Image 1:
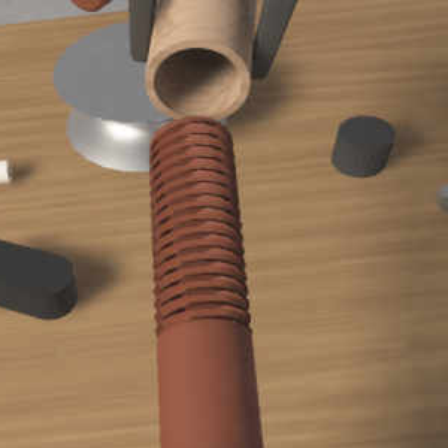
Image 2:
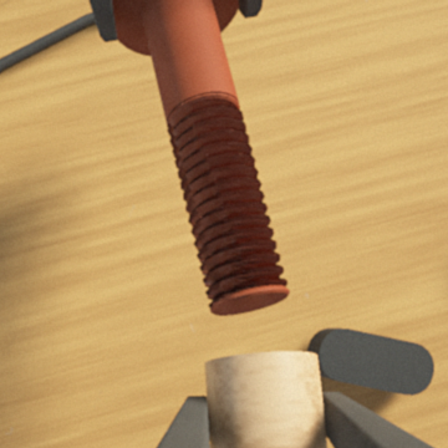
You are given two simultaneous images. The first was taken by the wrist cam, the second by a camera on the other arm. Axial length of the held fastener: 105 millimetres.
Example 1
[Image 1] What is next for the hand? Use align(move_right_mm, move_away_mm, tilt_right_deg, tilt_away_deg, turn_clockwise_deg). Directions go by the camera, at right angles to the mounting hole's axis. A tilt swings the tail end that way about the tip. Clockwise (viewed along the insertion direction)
align(-0.3, -4.5, -9, 0, 0)
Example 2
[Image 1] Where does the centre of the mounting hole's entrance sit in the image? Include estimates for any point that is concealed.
[196, 84]
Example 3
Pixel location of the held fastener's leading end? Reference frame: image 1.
[190, 145]
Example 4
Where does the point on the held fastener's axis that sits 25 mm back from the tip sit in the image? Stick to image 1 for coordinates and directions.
[196, 235]
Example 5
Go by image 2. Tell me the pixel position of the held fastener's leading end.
[250, 304]
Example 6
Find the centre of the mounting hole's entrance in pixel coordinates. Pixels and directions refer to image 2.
[259, 360]
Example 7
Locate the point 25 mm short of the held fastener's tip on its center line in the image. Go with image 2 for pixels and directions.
[226, 208]
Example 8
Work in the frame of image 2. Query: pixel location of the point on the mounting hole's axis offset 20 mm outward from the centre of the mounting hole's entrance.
[251, 274]
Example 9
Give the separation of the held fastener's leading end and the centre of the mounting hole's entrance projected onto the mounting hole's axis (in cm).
1.39
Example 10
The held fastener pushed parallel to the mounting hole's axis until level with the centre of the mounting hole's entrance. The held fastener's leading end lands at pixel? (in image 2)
[255, 363]
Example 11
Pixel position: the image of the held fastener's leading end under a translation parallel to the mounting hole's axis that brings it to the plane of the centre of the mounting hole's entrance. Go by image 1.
[196, 99]
